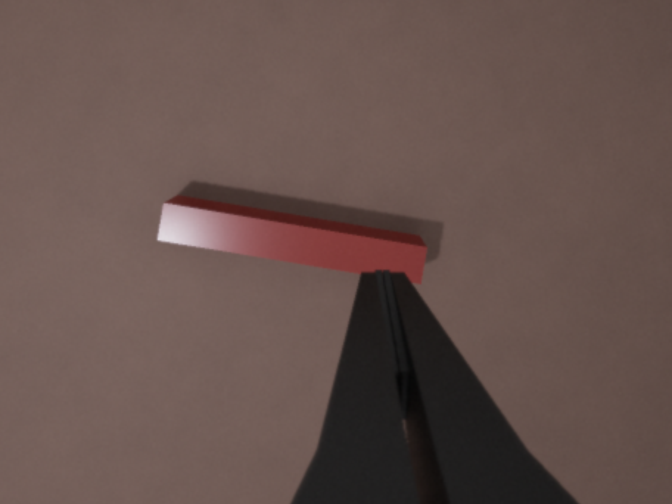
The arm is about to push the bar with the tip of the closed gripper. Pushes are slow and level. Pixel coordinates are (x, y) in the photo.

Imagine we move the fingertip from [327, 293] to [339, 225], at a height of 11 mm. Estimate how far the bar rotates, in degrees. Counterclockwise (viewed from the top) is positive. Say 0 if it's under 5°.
19
